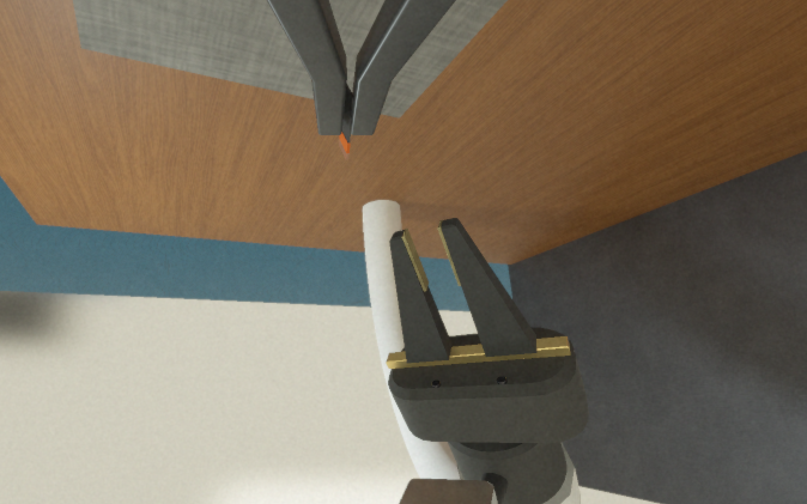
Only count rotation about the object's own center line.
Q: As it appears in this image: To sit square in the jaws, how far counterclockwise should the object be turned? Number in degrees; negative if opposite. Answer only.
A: -20
